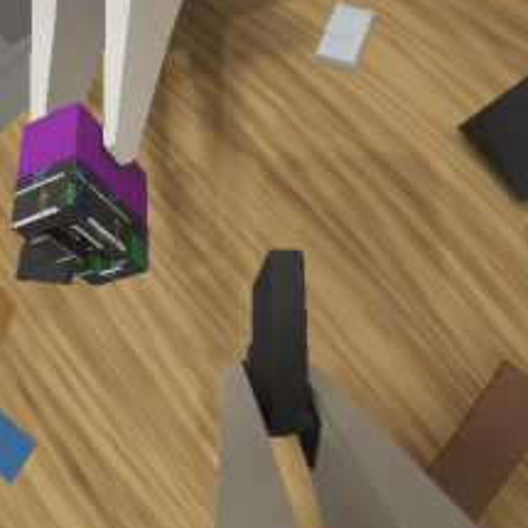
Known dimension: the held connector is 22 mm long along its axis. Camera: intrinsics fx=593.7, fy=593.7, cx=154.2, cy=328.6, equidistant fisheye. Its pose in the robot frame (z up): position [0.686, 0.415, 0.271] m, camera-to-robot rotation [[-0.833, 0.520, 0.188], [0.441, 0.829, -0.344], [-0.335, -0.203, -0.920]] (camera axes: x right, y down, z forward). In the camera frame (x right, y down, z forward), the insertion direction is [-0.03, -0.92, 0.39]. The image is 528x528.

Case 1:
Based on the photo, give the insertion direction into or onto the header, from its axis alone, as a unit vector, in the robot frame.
[-0.38, -0.91, -0.17]
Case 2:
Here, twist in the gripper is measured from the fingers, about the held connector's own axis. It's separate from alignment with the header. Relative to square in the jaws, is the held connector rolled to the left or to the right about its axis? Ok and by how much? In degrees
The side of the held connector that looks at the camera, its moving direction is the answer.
0 degrees
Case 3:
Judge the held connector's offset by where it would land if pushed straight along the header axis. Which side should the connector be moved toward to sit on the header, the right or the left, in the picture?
left
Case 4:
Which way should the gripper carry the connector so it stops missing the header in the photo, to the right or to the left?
It should carry it to the left.
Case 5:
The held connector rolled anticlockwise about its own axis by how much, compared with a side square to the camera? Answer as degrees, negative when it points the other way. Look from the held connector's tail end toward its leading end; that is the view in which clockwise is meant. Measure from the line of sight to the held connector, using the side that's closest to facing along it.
-10
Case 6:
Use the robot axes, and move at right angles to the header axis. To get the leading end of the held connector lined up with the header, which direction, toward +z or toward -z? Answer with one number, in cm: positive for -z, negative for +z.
0.61
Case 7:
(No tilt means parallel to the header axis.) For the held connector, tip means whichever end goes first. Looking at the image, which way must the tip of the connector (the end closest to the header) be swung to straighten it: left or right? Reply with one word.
left
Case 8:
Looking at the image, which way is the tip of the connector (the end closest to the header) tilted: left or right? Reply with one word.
right
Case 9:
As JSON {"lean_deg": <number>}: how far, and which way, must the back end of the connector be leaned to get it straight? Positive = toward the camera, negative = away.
{"lean_deg": 10}
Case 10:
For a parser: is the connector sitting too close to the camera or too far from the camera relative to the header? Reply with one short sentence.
It is too close to the camera.
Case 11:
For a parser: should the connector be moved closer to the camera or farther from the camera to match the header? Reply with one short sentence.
It should be moved farther from the camera.
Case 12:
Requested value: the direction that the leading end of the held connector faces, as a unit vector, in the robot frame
[-0.48, -0.88, -0.02]
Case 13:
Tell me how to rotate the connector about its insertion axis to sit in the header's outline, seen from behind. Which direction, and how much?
Counterclockwise, 27 degrees
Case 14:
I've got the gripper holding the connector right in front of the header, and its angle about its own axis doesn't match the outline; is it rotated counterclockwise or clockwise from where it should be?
It's rotated 27° clockwise from where it should be.
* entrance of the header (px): (83, 251)
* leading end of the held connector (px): (275, 270)
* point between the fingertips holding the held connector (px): (266, 381)
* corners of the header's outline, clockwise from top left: (39, 232), (65, 222), (123, 268), (99, 276)
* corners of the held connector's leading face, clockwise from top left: (268, 247), (304, 249), (280, 289), (250, 288)
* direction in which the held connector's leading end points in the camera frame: [0.02, -0.97, 0.23]
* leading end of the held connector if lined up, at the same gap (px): (81, 325)
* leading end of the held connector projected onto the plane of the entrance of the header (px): (263, 189)
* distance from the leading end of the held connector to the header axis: 3.30 cm
